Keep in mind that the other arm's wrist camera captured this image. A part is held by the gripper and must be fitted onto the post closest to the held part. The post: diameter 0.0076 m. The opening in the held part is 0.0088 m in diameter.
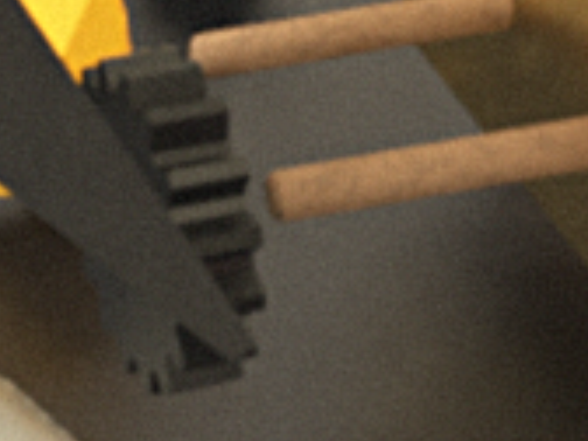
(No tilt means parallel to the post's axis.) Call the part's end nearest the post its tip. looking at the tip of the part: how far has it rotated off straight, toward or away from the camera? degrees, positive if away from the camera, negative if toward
+11°
